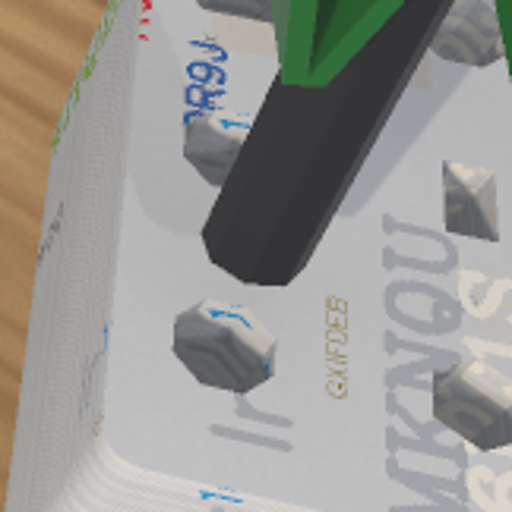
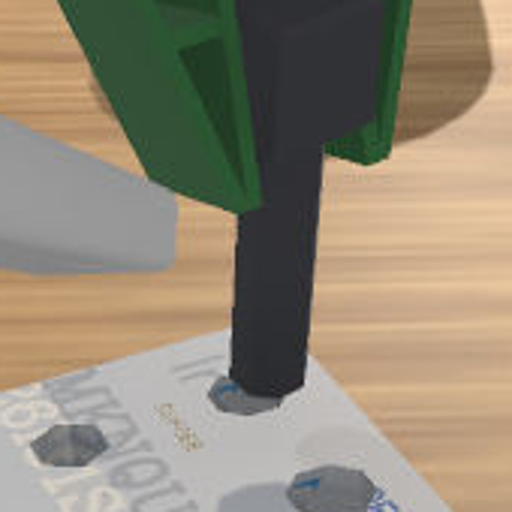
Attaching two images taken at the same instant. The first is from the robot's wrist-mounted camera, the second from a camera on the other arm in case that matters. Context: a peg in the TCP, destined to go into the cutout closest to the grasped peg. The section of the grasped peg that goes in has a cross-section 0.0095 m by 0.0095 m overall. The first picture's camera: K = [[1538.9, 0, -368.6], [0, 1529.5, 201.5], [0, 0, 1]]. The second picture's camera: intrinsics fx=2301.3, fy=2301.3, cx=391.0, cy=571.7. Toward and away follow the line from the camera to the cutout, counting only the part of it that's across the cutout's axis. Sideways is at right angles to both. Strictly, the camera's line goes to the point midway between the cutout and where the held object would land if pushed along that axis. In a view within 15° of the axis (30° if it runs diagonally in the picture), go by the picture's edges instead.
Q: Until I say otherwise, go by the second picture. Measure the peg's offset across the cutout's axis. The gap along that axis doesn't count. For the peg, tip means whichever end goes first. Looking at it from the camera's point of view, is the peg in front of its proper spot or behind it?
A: front

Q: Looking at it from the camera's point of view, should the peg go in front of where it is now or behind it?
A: behind

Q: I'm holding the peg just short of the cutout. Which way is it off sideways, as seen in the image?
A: Right.

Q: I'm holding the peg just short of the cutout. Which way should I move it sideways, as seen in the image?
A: Left.

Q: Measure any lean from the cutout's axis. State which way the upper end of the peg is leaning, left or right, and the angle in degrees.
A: Right, 5 degrees

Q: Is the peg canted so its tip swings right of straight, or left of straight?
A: Left

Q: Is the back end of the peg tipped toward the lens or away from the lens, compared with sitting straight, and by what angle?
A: Toward the lens, 11°

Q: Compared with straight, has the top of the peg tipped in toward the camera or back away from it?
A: It has tipped 11 degrees in toward the camera.

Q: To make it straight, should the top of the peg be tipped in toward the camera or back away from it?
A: It should be tipped 11 degrees back away from the camera.
